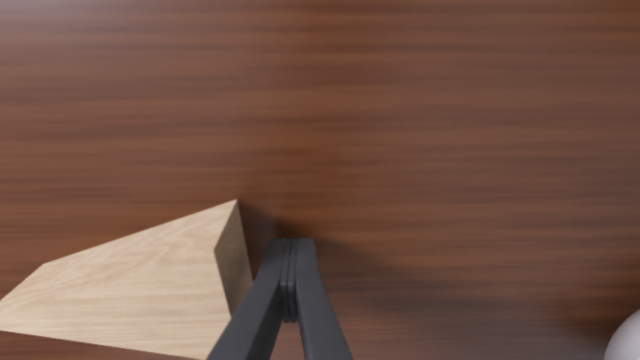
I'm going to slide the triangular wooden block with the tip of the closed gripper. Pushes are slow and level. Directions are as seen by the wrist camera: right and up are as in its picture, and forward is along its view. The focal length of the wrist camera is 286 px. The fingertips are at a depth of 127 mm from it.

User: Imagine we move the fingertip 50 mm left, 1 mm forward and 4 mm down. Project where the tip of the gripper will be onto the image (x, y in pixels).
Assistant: (181, 265)

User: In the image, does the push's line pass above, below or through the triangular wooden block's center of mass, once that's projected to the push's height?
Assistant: Through it

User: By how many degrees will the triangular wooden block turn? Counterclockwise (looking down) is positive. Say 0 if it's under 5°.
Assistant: 0

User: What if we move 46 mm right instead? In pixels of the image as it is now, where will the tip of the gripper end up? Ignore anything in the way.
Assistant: (397, 257)
